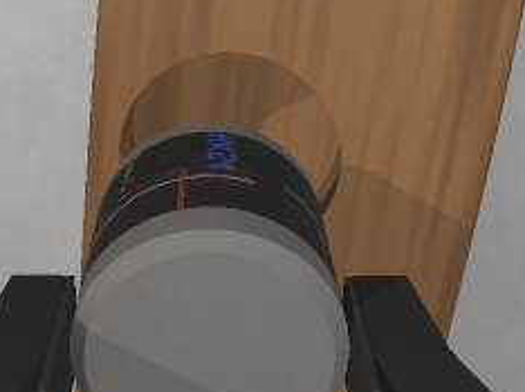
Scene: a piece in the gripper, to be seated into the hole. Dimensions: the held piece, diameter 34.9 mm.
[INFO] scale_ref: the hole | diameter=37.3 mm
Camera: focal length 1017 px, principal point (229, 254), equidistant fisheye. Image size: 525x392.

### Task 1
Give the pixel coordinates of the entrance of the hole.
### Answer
(229, 159)

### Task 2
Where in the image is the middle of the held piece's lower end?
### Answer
(209, 222)

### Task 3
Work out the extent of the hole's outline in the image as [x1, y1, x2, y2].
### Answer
[119, 51, 341, 259]

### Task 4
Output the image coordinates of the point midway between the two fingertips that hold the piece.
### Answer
(209, 314)

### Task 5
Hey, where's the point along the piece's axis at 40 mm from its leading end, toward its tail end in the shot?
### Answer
(209, 358)

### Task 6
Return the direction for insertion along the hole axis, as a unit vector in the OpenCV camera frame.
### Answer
[0.08, -0.45, 0.89]

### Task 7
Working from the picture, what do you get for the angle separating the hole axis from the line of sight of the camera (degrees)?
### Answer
21.7°

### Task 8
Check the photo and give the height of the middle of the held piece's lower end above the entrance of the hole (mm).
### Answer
12.4 mm

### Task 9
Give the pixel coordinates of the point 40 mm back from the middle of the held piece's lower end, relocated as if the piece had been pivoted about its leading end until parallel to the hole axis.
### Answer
(178, 357)

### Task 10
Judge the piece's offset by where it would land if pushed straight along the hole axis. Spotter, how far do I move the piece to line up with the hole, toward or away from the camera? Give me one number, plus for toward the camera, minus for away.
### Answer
+6.2 mm

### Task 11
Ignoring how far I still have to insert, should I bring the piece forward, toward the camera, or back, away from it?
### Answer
I should bring it forward.

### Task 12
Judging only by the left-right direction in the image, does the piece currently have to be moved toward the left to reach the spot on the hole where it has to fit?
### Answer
No

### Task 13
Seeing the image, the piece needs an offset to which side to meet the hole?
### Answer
The right

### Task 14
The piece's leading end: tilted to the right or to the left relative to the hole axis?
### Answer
left

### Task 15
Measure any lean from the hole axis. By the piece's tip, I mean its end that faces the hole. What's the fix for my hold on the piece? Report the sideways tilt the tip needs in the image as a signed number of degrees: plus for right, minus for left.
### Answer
5.3°
